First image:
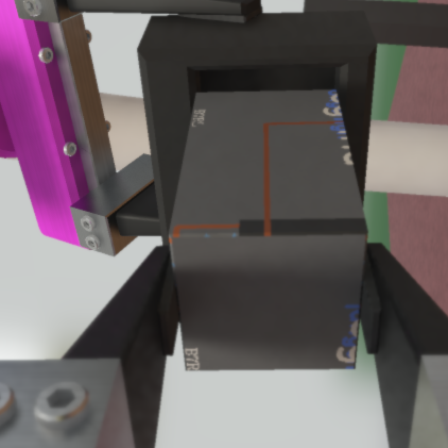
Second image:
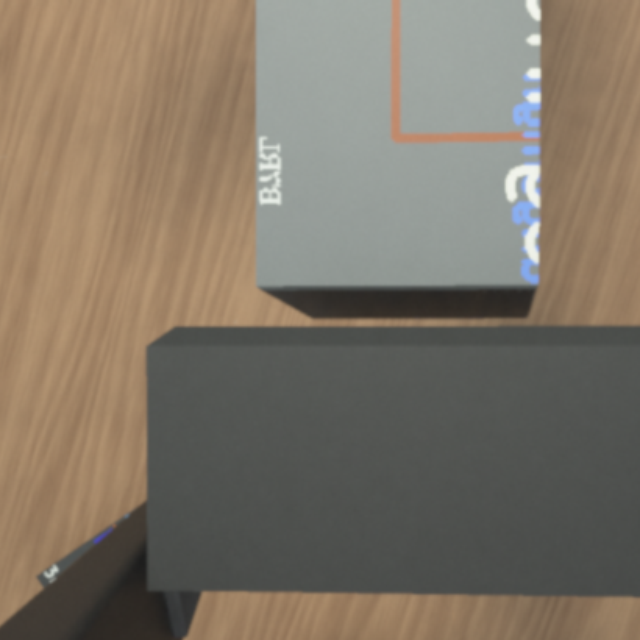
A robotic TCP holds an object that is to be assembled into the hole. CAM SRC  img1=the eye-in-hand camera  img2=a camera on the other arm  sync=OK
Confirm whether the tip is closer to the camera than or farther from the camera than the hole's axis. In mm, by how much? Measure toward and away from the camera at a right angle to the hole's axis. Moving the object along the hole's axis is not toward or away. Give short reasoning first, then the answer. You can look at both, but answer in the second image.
The second image: tip at [409, 306], hole at [399, 347]
The first image: tip at [266, 151], hole at [268, 136]
Let g be the gap along the axis, d the offset away from the second image's camera, and s the offset to the right in the second image
s ≈ 1.3 mm
In the second image it looks 5.7 mm out along the axis: 1.0 g - 0.08 d = 5.7
In the first image it looks -0.5 mm across the axis (right is positive): 1.0 d + 0.09 s = -0.5
Solving: g = 5.7 mm, d = -0.6 mm
Final answer: closer, 0.6 mm

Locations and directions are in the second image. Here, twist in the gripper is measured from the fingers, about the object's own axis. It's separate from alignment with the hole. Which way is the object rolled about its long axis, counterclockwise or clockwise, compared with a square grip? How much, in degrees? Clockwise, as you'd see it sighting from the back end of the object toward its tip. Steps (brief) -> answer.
Across its tip, its midline runs from [289, 306] to [529, 305]
Square in the fingers, that would run from [289, 306] to [529, 305]
So it's rolled about 0°
Final answer: 0 degrees

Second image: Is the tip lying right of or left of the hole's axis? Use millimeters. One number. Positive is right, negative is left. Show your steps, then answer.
Tip at [409, 306], hole at [399, 347]
Gap along the axis ≈ 5.7 mm
Pushed straight in, it lands at [408, 347]
Its miss has a component of 9.1 px right
Scale that way ≈ 7.23 px/mm
Offset = 9.1 / 7.23 = 1.3 mm
Final answer: 1.3

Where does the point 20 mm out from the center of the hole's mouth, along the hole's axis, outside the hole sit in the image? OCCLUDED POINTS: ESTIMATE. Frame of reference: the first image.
[269, 176]

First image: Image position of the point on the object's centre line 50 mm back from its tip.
[268, 276]

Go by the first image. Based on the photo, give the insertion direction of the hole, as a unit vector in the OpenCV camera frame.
[0.01, -0.57, 0.82]

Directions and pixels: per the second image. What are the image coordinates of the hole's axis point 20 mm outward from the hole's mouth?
[400, 202]

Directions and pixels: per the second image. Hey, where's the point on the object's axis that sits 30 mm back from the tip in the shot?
[409, 86]

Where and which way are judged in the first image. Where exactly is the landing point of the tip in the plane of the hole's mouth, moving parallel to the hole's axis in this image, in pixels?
[266, 141]

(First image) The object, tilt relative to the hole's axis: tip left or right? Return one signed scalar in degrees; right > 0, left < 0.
0
